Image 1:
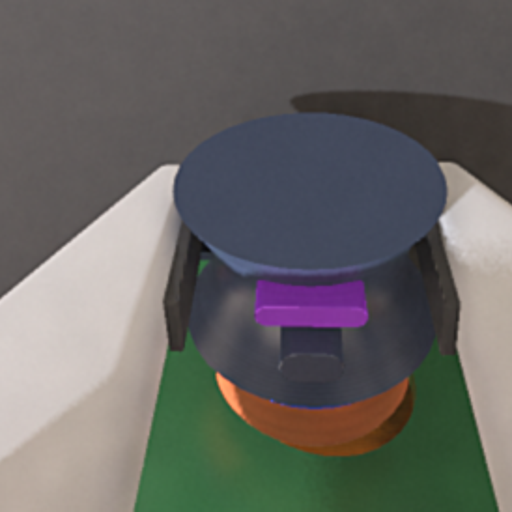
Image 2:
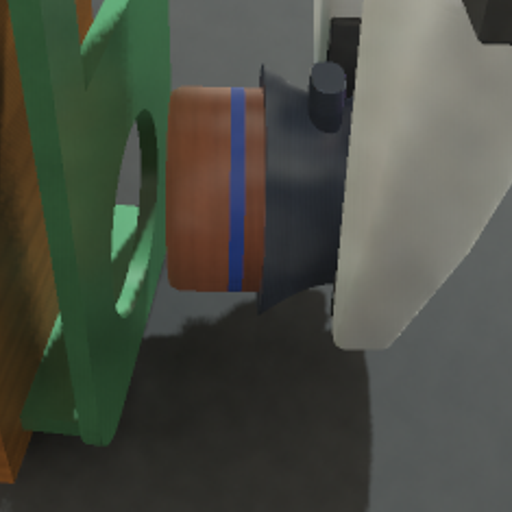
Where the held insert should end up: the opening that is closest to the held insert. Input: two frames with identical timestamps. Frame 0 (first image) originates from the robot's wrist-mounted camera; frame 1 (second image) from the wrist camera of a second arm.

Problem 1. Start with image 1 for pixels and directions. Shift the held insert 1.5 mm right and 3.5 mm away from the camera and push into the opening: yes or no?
No. Swing the held insert's rear end 8° right, pivoting on its leading end. Then make that move, and push it straight in.
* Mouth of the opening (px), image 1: (321, 369)
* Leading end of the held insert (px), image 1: (311, 364)
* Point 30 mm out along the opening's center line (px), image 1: (349, 206)
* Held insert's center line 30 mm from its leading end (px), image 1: (307, 190)
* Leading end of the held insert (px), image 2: (171, 189)
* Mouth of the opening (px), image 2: (137, 213)
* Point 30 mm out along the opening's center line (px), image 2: (357, 237)
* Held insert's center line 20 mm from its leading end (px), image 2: (319, 191)
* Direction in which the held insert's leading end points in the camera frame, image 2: [-1.00, -0.01, -0.09]
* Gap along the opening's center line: 4.4 mm
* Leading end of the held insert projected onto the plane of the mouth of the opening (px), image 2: (139, 185)
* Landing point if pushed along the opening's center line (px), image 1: (307, 386)
